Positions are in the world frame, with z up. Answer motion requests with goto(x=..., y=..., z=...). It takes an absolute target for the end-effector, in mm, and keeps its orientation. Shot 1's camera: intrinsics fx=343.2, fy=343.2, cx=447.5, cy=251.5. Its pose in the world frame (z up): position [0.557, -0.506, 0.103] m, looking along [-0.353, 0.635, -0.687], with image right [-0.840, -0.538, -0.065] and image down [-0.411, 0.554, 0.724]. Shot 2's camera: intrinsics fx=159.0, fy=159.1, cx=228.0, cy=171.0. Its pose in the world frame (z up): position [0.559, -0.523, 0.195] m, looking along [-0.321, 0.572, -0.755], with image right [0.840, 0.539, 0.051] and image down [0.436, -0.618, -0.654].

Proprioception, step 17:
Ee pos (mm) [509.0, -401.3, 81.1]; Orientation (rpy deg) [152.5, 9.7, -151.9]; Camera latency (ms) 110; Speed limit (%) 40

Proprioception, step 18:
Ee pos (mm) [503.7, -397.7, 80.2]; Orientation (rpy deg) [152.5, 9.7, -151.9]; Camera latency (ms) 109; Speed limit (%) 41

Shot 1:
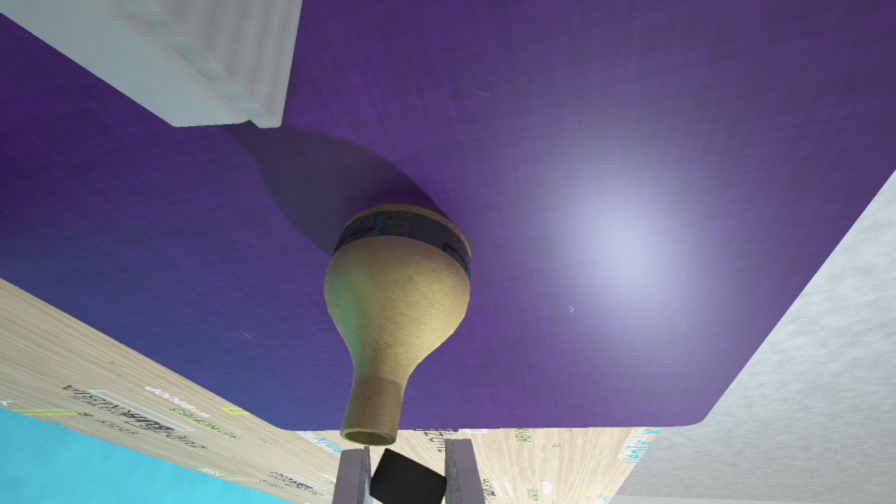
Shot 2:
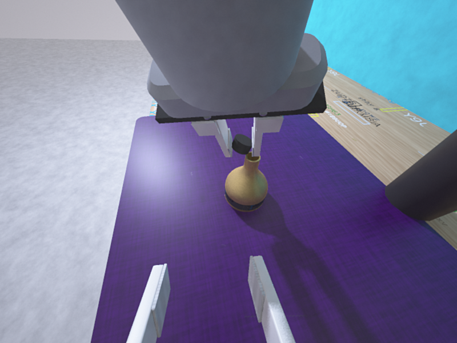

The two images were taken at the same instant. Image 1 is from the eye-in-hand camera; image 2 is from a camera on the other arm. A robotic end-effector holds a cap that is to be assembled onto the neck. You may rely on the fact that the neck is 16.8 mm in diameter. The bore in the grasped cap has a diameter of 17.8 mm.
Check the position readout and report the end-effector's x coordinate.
503.7

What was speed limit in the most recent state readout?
41%

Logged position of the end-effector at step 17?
[509.0, -401.3, 81.1]
